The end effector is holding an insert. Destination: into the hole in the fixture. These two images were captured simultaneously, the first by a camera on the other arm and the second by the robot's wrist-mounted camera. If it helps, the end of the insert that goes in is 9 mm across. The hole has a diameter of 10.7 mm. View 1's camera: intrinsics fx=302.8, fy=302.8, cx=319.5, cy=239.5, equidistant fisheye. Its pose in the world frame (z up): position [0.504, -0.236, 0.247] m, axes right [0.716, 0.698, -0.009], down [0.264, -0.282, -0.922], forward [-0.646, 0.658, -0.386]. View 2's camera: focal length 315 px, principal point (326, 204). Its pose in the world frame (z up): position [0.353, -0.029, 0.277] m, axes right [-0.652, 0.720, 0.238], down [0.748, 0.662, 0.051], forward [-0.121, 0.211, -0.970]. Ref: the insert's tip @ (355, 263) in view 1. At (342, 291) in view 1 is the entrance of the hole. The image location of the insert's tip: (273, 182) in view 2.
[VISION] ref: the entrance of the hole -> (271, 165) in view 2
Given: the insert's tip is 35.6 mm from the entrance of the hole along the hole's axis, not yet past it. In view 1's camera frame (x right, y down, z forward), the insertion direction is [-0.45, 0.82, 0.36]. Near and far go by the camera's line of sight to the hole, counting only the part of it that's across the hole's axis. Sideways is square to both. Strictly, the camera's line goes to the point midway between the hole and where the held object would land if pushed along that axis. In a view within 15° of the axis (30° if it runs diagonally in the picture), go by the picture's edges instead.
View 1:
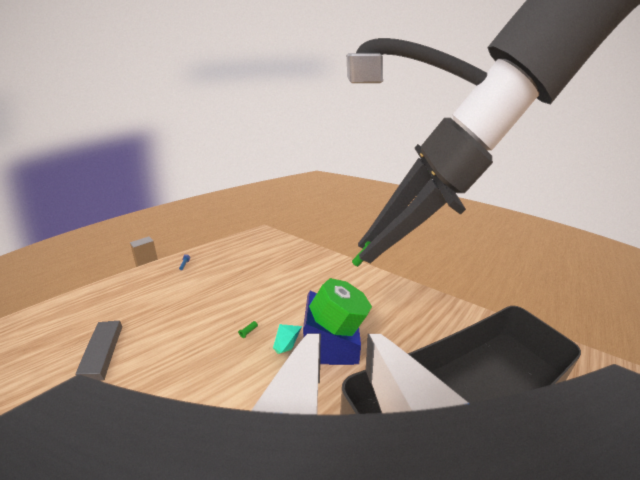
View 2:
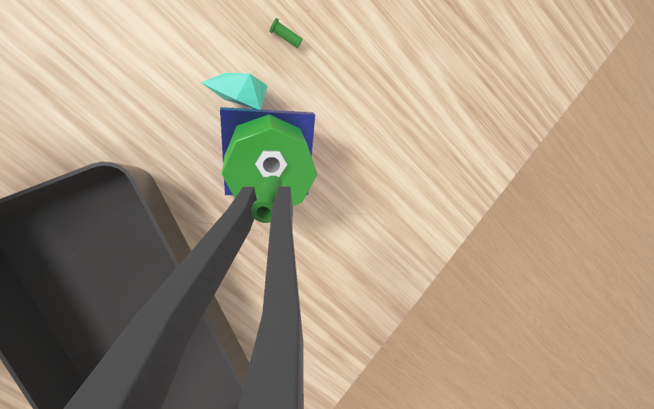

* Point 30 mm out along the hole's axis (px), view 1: (357, 269)
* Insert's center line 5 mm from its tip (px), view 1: (358, 260)
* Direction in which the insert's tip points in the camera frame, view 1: [-0.52, 0.65, 0.55]
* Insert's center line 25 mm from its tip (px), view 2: (264, 211)
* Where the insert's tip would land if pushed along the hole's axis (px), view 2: (269, 157)
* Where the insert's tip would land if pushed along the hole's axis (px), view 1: (338, 290)
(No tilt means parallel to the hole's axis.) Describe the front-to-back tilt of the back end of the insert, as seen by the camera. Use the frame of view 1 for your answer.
Leaning toward the camera
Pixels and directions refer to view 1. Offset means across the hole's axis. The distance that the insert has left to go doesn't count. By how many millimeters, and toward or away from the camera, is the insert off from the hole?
3 mm toward the camera.
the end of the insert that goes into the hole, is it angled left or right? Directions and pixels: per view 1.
left
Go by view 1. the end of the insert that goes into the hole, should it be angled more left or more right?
right
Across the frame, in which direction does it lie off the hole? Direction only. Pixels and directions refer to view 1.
left
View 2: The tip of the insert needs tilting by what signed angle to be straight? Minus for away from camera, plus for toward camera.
-4°
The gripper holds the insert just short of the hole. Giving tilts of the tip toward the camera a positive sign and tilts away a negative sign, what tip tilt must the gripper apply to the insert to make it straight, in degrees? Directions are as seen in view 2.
-4°
